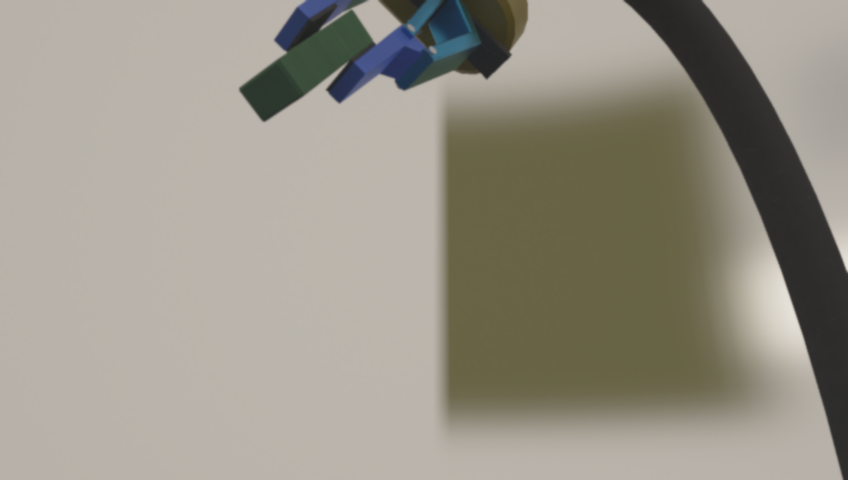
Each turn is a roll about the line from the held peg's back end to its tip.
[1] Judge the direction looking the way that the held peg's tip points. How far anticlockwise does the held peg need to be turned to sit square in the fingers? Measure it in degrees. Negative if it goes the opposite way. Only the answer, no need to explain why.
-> -13

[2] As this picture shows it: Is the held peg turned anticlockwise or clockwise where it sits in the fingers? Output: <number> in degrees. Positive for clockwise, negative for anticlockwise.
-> +13

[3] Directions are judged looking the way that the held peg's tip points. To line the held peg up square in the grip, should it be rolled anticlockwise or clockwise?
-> Clockwise

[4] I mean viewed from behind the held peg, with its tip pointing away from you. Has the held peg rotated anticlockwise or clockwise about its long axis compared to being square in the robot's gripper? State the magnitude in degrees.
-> Anticlockwise, 13°
